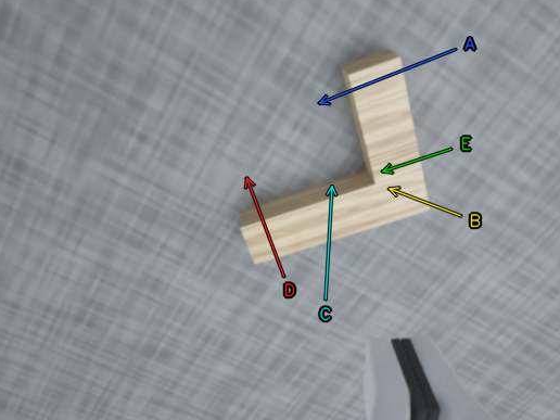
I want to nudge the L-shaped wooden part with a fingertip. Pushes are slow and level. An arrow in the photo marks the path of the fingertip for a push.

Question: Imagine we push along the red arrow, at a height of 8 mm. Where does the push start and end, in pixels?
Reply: From (284, 276) to (246, 178)

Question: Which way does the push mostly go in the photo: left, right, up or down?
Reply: up

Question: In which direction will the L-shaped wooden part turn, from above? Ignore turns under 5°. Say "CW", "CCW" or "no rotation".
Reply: CW
